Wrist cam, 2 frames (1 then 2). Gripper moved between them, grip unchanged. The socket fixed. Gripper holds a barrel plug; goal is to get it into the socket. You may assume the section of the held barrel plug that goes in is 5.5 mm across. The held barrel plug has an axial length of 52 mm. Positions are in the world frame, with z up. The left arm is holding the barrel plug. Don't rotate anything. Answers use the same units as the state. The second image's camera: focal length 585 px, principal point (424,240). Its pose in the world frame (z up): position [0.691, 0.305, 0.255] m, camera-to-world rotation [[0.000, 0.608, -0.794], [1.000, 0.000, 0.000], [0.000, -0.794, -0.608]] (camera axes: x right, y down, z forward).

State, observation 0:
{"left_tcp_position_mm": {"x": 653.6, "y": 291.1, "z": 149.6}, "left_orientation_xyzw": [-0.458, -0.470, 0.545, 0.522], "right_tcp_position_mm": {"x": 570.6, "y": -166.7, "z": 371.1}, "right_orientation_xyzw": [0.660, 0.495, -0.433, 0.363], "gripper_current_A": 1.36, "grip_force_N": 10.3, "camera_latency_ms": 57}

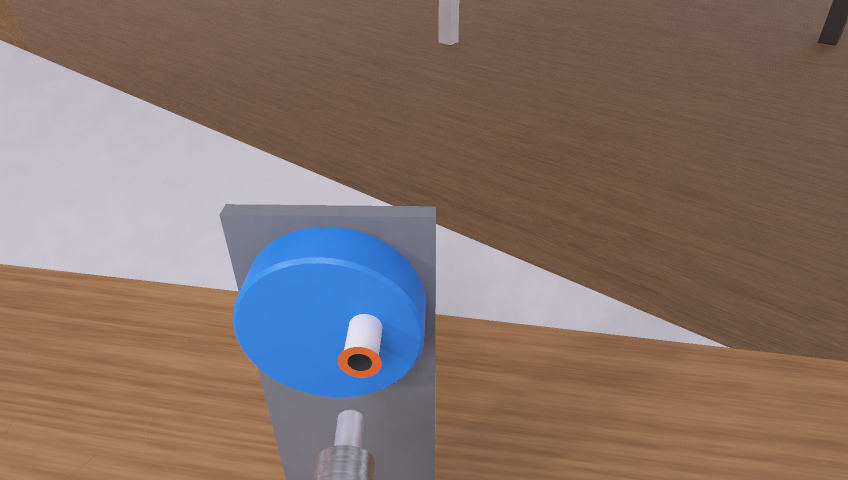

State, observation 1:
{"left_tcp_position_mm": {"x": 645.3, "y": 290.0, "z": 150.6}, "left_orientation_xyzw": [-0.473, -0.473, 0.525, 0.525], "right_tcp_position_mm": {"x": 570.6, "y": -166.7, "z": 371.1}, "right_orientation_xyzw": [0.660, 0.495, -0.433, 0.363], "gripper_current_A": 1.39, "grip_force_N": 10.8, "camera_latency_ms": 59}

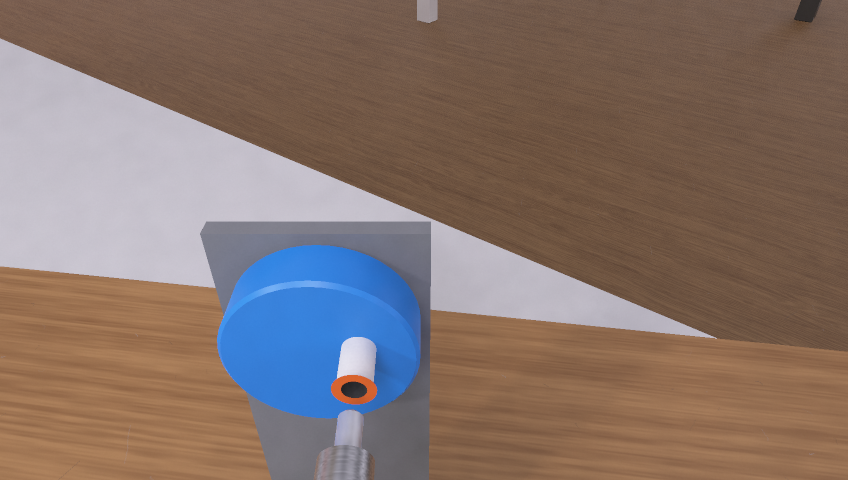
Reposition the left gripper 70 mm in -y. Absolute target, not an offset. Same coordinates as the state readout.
{"x": 645.3, "y": 220.0, "z": 150.6}
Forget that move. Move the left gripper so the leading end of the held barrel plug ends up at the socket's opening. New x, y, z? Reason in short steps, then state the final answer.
Now at {"x": 645.3, "y": 290.0, "z": 150.6}
Move by {"x": -6.5, "y": 0.0, "z": 0.1}
x: 645.3 - 6.5 = 638.8
y: 290.0 + 0.0 = 290.0
z: 150.6 + 0.1 = 150.7
=> {"x": 638.8, "y": 290.0, "z": 150.7}
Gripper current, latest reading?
1.39 A
